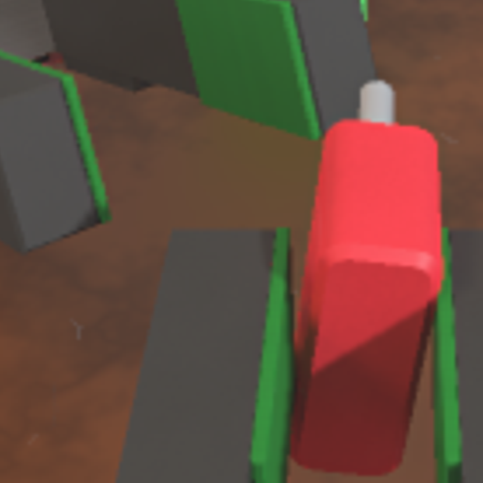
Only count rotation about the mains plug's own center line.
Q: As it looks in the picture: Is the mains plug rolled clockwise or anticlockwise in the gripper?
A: clockwise
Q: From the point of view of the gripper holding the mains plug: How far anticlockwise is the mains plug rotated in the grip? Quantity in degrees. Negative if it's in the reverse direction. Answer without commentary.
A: -8
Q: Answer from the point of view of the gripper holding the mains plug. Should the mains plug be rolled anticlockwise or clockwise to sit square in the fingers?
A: anticlockwise
